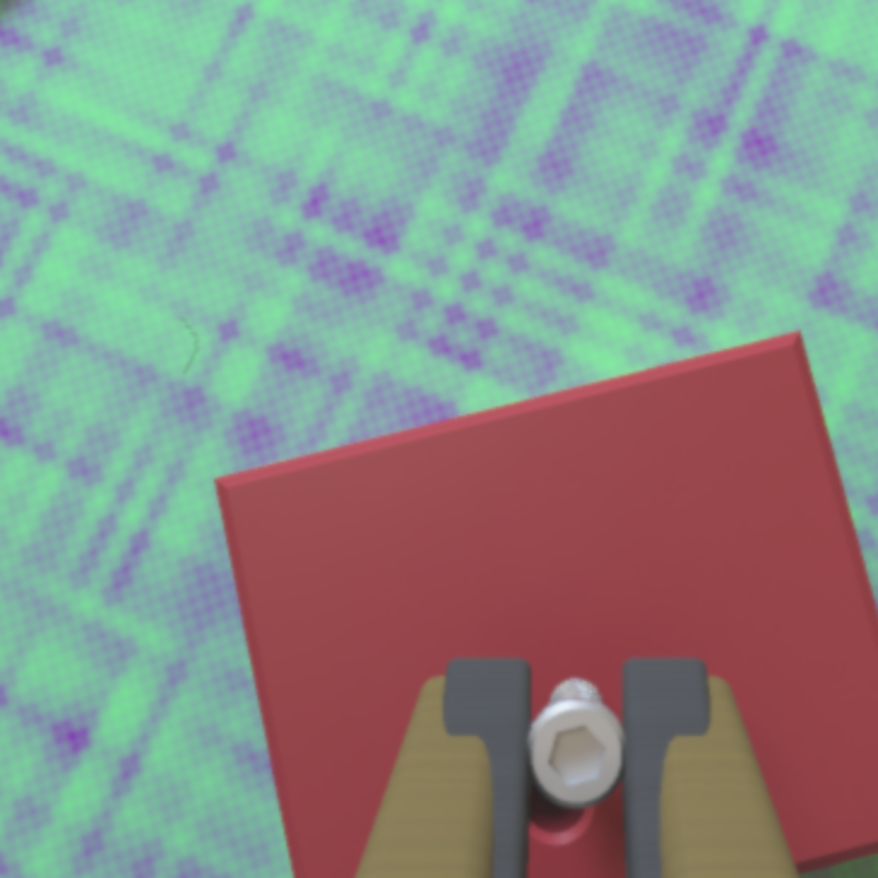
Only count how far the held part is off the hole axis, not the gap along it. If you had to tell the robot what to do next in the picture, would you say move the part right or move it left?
I'd say move it left.

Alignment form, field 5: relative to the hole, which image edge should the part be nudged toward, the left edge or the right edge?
Left edge

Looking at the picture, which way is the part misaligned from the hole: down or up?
Up
